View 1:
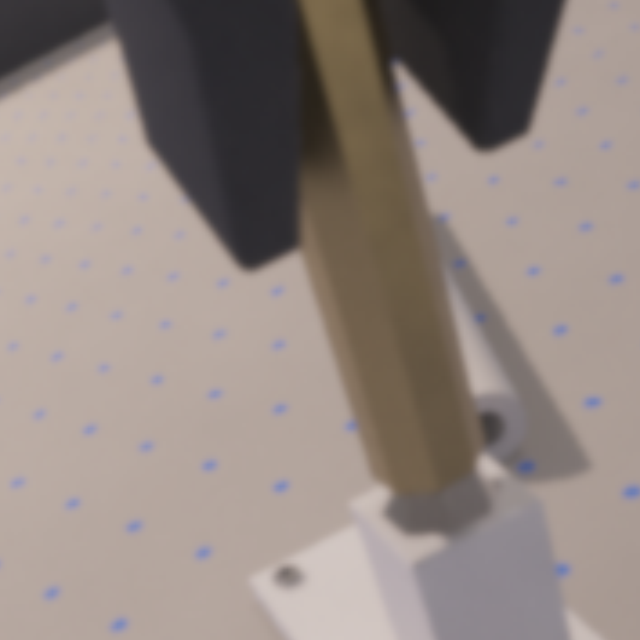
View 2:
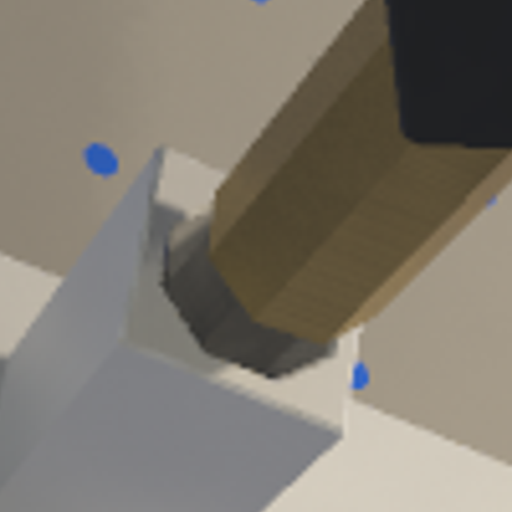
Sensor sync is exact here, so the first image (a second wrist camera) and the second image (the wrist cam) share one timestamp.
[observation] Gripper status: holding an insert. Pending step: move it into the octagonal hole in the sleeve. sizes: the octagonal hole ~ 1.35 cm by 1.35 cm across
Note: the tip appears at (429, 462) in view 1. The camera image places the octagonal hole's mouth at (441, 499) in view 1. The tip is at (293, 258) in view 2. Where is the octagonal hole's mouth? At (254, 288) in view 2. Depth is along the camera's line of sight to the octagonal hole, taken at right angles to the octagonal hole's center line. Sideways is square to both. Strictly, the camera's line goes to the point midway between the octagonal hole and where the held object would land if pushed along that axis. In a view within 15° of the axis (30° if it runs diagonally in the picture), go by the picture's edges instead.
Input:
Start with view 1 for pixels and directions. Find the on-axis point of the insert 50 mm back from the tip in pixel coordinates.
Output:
(308, 31)
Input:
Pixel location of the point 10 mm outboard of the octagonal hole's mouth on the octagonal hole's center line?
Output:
(422, 431)
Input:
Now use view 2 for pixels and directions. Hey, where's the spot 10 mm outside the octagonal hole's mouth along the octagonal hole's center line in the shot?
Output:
(314, 220)
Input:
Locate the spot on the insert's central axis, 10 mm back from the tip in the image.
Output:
(356, 187)
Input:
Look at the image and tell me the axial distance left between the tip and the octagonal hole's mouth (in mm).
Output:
5.1 mm
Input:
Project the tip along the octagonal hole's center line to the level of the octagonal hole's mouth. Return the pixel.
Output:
(263, 291)
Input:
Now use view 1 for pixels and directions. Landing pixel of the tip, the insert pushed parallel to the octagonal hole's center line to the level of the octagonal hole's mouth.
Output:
(438, 496)
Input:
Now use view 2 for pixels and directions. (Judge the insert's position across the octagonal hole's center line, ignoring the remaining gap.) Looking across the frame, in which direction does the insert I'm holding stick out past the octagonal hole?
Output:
To the right.
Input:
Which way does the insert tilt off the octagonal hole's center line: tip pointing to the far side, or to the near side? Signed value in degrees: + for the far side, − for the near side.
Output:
0
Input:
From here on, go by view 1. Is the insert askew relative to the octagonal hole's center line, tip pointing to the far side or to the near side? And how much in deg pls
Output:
0°
